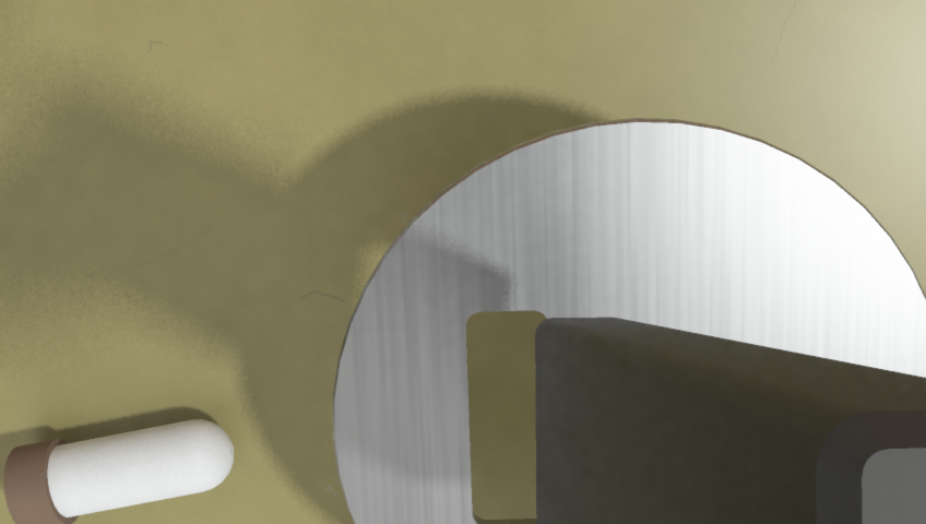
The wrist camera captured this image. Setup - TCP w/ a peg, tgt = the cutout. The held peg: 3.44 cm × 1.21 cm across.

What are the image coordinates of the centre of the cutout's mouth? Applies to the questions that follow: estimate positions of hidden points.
[509, 421]
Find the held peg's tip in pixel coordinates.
[582, 452]
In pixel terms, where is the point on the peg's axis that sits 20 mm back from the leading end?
[609, 481]
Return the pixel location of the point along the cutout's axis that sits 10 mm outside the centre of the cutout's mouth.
[511, 445]
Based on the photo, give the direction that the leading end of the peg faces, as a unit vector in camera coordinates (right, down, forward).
[-0.03, 0.01, 1.00]
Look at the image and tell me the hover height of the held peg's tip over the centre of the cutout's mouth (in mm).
28.5
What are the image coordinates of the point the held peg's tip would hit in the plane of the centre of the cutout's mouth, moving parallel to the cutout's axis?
[564, 383]
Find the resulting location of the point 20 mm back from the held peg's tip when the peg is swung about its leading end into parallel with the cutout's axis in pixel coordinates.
[600, 521]
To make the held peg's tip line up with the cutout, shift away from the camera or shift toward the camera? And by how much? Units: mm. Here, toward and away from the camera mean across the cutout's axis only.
4.6 mm away
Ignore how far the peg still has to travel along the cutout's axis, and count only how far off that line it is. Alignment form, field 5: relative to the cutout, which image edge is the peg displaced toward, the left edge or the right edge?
Right edge
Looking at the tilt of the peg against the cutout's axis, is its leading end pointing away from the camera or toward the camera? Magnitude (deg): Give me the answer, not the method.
12° away
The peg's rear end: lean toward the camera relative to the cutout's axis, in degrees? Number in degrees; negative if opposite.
12
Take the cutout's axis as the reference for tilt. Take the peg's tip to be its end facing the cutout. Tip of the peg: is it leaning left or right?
Left.
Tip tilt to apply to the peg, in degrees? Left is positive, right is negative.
-5°
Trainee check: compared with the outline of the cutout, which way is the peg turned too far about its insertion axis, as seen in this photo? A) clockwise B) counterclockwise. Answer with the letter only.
A
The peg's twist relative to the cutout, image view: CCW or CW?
CW
